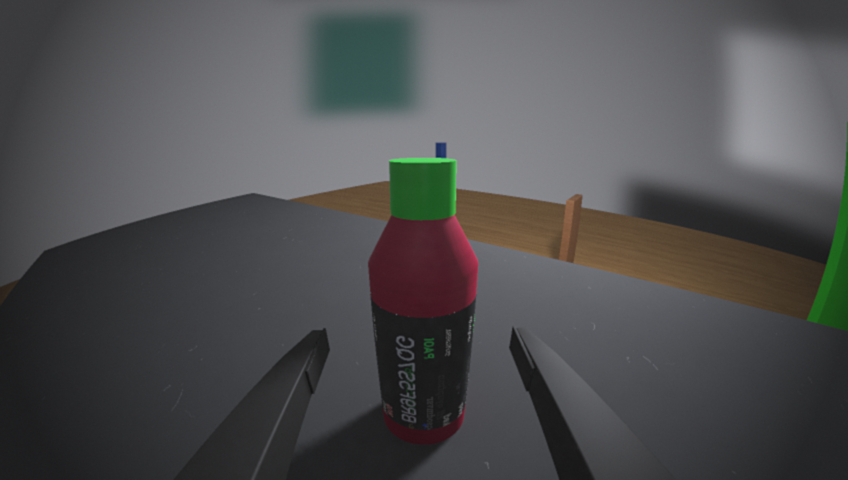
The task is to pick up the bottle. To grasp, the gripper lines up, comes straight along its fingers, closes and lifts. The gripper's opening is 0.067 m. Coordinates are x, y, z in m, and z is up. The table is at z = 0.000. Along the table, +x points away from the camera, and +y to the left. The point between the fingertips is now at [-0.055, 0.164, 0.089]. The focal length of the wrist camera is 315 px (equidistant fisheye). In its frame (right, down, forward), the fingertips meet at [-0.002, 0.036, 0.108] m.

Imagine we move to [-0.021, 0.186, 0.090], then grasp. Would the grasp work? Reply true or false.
false

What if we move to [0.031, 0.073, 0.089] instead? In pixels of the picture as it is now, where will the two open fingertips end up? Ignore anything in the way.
[514, 253] and [603, 251]

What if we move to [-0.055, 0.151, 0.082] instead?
[364, 356] and [539, 349]
